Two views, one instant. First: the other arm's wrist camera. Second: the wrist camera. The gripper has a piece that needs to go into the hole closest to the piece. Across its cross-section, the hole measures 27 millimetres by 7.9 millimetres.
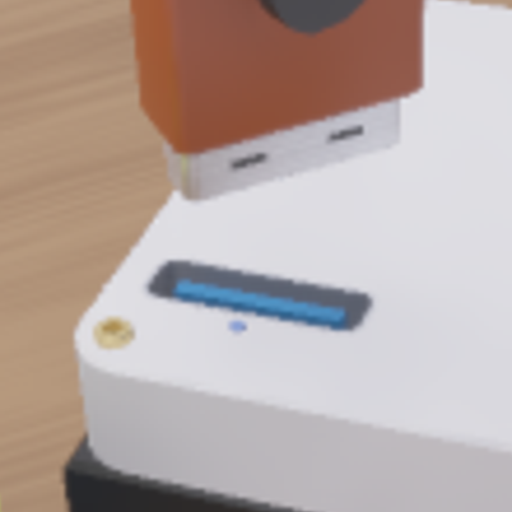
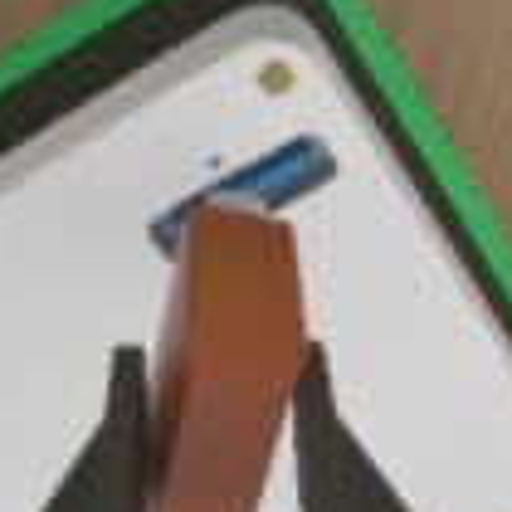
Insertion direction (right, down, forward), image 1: [0.06, 0.70, 0.71]
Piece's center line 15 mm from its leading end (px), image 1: (279, 36)
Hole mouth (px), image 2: (242, 200)
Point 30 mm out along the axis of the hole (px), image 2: (248, 318)
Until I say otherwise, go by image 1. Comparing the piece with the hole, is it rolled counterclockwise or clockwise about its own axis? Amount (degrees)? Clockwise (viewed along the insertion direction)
Counterclockwise, 44 deg
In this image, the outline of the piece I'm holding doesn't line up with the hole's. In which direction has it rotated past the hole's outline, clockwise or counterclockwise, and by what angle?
Counterclockwise, 44°.
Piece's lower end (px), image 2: (215, 286)
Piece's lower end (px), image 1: (285, 159)
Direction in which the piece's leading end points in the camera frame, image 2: [-0.09, -0.55, 0.83]
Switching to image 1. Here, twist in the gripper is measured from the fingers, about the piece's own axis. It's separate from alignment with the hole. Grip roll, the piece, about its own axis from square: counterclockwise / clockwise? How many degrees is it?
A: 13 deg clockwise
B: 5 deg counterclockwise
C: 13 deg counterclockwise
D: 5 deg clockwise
A
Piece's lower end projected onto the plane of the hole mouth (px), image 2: (214, 214)
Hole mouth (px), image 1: (258, 295)
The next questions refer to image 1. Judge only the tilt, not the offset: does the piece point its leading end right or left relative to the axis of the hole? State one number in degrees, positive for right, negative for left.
0
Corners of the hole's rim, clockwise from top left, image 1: (166, 257), (377, 295), (355, 334), (140, 294)
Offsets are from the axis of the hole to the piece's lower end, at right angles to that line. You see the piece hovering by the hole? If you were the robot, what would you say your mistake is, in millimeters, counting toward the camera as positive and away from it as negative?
+1.8 mm
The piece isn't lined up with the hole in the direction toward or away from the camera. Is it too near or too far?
Too near
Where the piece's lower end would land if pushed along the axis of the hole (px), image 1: (292, 302)
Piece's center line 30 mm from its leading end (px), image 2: (217, 433)
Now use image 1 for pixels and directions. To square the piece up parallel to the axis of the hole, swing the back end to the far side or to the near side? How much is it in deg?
0 deg
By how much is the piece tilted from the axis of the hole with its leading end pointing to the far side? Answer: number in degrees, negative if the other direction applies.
0
